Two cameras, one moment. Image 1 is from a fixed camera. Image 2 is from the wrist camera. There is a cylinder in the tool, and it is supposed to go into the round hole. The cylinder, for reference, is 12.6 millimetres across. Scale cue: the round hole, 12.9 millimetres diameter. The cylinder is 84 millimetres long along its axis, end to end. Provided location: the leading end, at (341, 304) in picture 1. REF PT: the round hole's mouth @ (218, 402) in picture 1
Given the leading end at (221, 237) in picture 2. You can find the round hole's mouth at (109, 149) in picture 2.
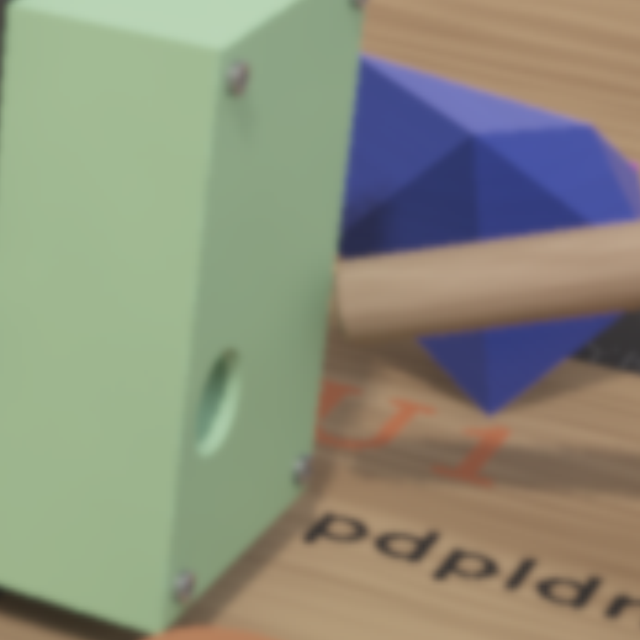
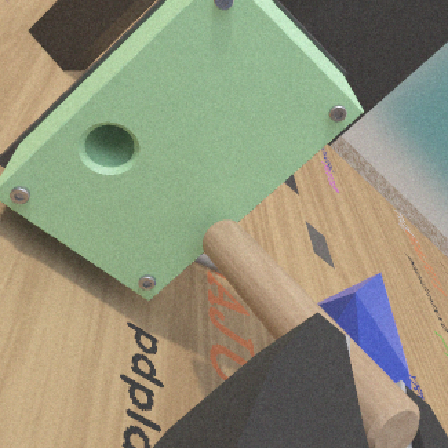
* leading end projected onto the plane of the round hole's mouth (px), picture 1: (328, 300)
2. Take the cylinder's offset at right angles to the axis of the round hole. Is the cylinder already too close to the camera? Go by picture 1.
No
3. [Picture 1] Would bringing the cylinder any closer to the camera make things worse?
No
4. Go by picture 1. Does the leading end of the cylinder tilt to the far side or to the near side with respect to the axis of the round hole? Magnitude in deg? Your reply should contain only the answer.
near side, 2°
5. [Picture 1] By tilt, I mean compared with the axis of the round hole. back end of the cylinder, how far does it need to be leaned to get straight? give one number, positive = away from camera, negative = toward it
-2°
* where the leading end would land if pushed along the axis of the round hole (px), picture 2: (221, 233)
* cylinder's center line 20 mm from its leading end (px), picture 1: (476, 286)
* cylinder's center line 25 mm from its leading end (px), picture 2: (258, 279)
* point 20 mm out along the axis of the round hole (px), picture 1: (355, 439)
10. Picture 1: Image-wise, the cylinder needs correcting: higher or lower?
Lower
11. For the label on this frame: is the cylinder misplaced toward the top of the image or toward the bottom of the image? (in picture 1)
Top
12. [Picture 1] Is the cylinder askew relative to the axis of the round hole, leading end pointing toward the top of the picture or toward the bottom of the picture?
down
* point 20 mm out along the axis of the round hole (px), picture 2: (97, 186)
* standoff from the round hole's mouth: 2 mm
